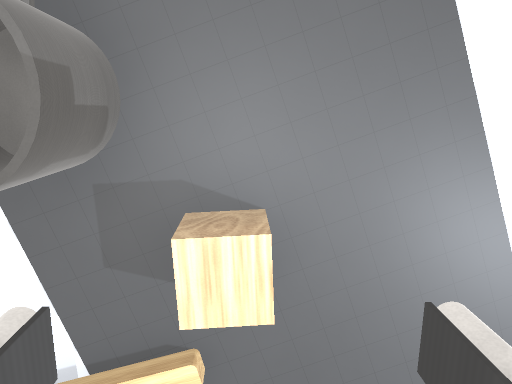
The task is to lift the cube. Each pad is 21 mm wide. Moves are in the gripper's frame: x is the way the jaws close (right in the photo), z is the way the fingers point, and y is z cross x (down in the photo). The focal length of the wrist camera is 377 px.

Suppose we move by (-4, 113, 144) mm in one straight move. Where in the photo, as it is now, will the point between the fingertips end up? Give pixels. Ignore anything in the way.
(234, 363)

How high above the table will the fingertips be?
-9 mm

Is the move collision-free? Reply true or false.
false

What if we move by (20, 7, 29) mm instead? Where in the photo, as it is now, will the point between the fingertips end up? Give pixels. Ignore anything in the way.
(299, 308)

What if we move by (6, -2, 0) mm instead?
(263, 332)

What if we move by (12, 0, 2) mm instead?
(283, 333)

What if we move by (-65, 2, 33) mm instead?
(51, 292)

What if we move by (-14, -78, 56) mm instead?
(202, 58)

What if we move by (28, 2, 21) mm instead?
(325, 306)

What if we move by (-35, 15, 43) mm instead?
(150, 310)
